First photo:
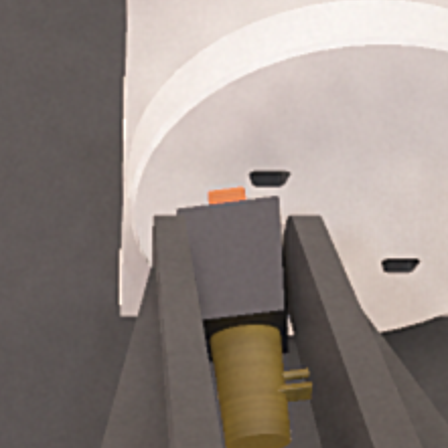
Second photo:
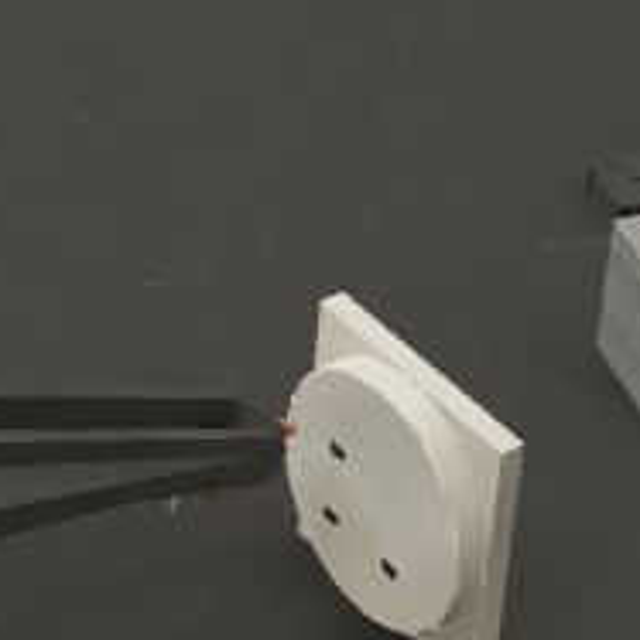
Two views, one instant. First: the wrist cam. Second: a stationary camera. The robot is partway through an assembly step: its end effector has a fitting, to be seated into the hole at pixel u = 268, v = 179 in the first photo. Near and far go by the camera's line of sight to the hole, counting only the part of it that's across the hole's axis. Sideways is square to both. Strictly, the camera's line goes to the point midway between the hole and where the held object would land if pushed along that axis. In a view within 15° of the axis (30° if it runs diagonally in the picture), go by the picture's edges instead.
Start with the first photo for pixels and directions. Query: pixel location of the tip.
(226, 195)
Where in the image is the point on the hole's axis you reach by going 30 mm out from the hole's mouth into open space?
(298, 395)
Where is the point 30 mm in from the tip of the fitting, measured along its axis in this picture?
(253, 405)
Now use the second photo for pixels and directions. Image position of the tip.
(290, 426)
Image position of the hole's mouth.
(337, 451)
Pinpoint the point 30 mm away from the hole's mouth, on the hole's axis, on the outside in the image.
(212, 510)
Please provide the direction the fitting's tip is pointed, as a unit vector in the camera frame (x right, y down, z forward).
[0.76, -0.06, 0.65]
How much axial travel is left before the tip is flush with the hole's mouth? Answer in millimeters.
7.5 mm
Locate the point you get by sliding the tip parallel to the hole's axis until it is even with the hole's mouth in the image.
(320, 412)
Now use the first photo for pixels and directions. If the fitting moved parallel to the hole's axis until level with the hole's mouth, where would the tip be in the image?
(221, 147)
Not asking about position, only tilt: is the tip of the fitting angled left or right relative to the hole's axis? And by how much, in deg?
Left, 1 deg
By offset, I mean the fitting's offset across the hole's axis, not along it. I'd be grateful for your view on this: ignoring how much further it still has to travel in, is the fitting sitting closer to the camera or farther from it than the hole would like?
closer
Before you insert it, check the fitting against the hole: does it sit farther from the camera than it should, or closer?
Closer
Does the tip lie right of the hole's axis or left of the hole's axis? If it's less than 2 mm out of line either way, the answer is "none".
Left
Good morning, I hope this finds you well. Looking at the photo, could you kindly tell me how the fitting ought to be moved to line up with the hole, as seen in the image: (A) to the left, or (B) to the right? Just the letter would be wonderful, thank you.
B
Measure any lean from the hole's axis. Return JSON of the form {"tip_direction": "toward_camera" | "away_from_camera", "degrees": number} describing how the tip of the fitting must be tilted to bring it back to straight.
{"tip_direction": "toward_camera", "degrees": 7}
